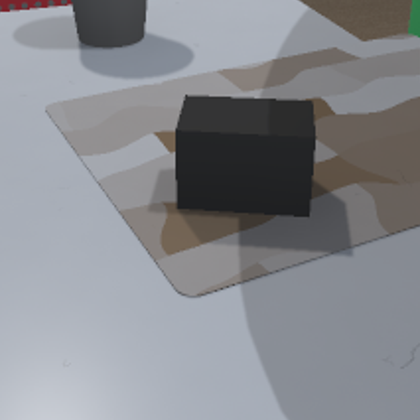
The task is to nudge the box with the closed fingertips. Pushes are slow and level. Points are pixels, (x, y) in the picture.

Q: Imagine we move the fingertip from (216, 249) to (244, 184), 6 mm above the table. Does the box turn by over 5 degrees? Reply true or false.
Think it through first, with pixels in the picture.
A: In the picture, it goes mostly up.
The center of mass is at (245, 154). Projected to the push's height, it's at (244, 181).
The push's line passes through the center of mass.
Pushing up, through the center of mass, slides it with almost no turn.
Answer: false
